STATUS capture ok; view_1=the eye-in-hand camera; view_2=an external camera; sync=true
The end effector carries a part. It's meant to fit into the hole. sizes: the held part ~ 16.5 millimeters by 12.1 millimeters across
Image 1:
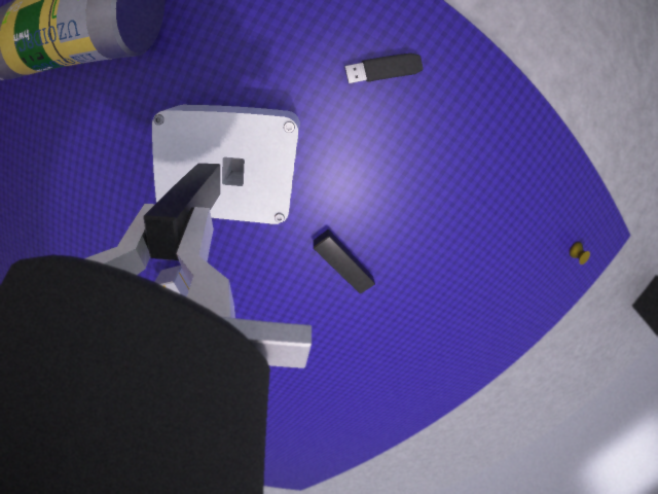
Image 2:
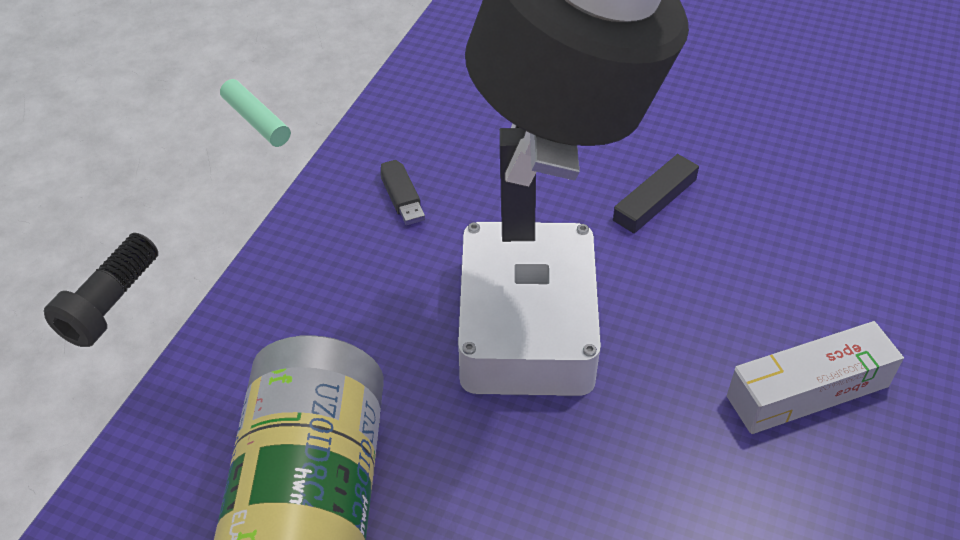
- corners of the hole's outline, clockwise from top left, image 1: [222, 156], [244, 158], [243, 186], [221, 184]
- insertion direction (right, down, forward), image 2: [0.01, 0.66, 0.75]
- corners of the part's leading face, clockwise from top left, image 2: [503, 226], [533, 226], [534, 241], [503, 242]
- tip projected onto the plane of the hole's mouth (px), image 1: [226, 159]
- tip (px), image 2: [518, 234]
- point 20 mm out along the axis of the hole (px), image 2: [533, 248]

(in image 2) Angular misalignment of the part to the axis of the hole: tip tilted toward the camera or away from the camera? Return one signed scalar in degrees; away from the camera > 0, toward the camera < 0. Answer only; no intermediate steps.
-1
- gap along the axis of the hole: 35.3 mm
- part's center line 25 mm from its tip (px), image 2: [518, 197]
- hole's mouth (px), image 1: [233, 171]
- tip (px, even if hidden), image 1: [209, 178]
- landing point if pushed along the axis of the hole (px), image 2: [516, 280]

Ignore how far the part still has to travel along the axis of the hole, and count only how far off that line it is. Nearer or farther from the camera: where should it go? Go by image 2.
farther

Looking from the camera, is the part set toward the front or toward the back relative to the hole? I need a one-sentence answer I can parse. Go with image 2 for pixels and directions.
It is set toward the front.
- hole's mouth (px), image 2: [531, 273]
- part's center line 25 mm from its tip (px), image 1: [194, 196]

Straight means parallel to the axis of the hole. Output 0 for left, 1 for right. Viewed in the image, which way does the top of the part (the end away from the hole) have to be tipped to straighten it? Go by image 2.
1

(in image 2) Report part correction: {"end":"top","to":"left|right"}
{"end":"top","to":"right"}
